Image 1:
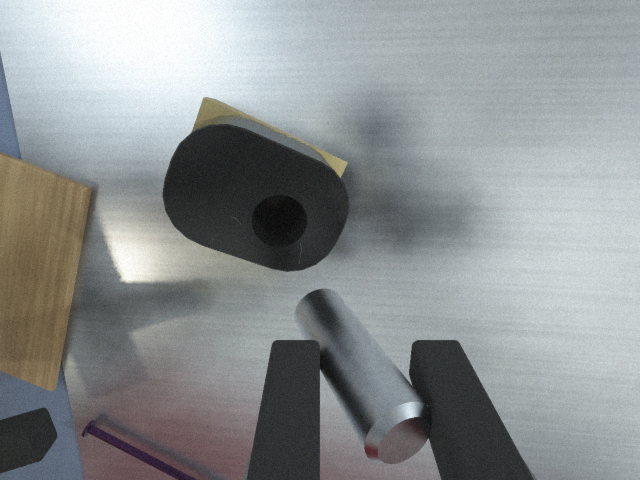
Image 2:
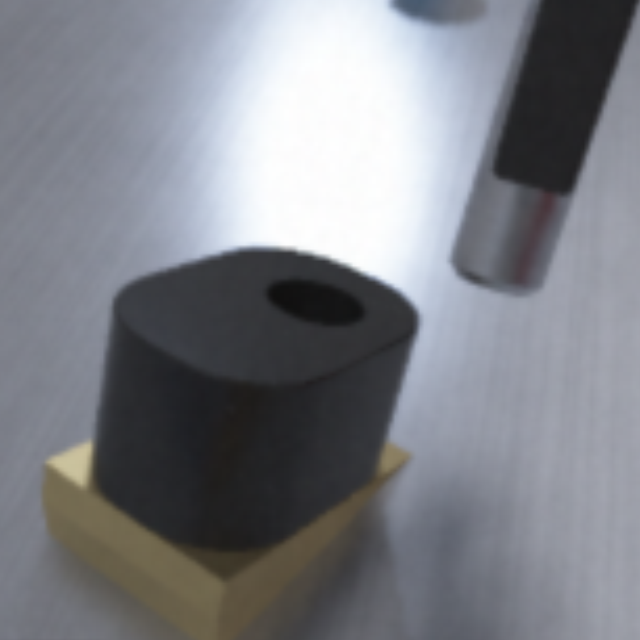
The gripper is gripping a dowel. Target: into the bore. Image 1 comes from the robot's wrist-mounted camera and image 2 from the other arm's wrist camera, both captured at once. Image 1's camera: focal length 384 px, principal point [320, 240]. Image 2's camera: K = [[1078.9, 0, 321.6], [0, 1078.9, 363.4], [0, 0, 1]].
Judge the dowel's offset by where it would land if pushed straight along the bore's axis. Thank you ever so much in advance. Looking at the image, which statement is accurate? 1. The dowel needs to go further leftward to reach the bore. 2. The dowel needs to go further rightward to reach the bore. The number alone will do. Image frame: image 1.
1
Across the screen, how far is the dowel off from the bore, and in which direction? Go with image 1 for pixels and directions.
4.1 mm to the right
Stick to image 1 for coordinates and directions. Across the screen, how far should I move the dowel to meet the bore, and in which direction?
4.1 mm to the left
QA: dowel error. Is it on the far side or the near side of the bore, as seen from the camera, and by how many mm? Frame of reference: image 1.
Far side, 20.7 mm
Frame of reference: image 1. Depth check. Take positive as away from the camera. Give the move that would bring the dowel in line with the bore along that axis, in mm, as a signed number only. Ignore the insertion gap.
-20.7
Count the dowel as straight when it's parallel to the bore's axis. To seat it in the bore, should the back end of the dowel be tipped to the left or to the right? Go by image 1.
left
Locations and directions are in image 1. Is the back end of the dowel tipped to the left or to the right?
right
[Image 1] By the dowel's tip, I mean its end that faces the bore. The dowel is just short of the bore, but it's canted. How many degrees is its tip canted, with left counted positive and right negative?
+12°
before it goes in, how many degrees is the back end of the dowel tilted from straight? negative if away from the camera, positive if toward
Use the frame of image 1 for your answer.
-3°
